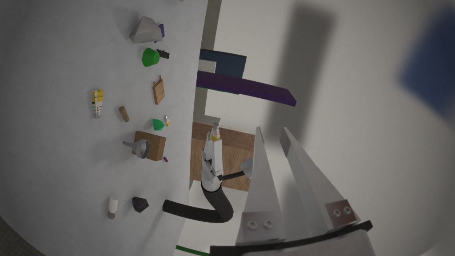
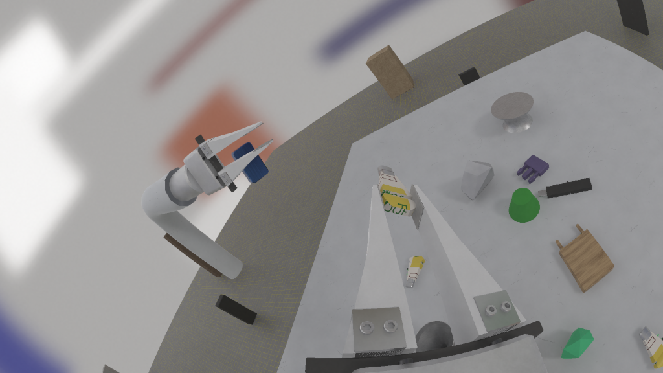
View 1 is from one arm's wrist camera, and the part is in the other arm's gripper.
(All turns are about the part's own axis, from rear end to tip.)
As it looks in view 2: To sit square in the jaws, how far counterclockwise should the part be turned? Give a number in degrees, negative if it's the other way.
15.9
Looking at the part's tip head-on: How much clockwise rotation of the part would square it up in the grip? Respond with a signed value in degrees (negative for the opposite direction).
15.9
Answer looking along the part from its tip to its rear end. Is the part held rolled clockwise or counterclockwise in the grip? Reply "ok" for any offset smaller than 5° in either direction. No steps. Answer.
Counterclockwise
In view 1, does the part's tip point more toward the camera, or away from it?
Toward
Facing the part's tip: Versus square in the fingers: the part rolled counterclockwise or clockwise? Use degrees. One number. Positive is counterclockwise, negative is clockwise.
15.9
